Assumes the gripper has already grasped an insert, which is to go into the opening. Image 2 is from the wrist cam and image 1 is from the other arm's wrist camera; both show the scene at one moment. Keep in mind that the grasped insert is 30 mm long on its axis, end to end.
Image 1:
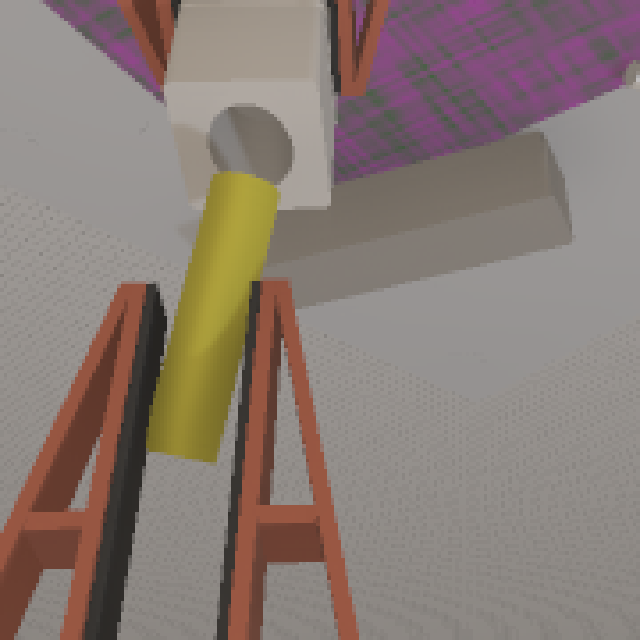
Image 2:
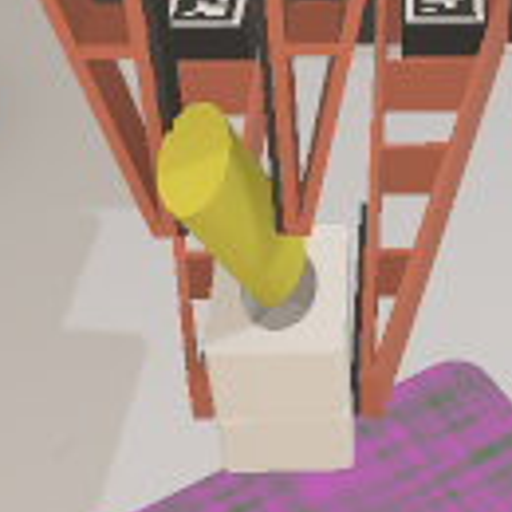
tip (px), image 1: (246, 187)
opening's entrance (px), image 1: (250, 148)
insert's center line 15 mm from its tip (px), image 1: (213, 317)
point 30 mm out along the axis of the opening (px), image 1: (221, 377)
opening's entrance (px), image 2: (279, 286)
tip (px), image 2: (275, 255)
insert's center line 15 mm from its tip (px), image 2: (237, 210)
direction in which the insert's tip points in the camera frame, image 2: [0.21, 0.44, 0.88]
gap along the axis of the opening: 5.7 mm
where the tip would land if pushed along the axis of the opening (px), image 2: (278, 287)
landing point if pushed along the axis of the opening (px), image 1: (251, 149)

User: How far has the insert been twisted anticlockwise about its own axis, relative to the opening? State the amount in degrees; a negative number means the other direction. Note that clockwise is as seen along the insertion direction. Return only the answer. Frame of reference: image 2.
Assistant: -8.8

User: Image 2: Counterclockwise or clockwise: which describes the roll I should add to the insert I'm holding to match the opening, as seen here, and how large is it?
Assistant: Counterclockwise, 8.8°.

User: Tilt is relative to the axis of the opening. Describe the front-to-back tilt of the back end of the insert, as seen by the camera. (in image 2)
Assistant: Leaning toward the camera

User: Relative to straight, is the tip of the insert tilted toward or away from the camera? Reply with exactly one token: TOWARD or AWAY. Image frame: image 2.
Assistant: AWAY

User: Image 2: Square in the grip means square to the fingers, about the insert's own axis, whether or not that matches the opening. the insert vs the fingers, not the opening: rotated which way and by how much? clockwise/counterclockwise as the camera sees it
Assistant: clockwise, 5.9°

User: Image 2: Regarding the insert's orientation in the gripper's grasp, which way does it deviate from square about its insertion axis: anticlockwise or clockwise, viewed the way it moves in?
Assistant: Clockwise

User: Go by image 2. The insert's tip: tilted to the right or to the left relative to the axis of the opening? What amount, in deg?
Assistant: 14.7° right

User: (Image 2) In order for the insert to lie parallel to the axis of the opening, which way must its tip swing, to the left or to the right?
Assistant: left

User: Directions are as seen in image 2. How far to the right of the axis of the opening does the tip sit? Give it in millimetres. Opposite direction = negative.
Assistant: 0.0

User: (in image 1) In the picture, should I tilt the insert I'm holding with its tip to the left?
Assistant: Yes

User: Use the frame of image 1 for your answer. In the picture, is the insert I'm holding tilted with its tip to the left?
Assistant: No
